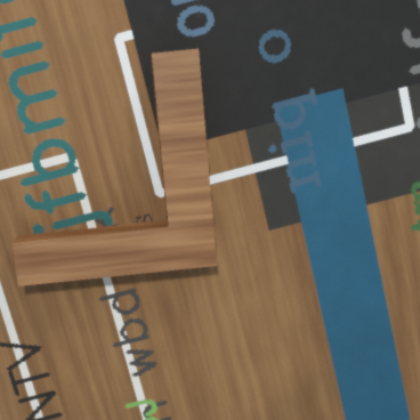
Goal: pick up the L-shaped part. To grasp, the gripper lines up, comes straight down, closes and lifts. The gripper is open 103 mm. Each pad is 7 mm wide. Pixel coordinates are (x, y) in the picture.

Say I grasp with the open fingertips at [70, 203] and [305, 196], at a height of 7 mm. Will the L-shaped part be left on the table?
No.
